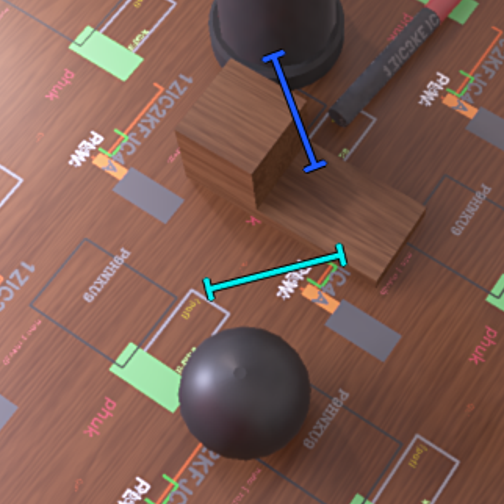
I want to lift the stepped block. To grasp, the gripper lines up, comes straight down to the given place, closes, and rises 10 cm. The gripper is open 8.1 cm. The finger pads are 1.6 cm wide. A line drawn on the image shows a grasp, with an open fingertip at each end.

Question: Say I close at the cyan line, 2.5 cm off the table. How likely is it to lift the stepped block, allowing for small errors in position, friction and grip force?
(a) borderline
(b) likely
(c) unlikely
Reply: c
